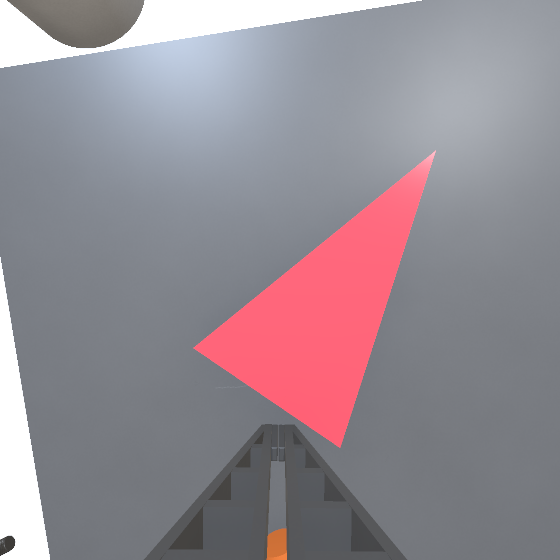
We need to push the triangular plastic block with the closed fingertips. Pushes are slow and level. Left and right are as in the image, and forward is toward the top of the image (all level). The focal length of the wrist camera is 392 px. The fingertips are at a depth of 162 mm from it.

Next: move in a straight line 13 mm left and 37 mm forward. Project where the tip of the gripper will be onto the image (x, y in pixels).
(247, 341)

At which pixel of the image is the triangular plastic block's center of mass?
(320, 313)

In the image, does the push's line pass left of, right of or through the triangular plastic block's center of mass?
Left of it

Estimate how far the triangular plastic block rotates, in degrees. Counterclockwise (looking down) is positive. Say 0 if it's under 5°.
-18
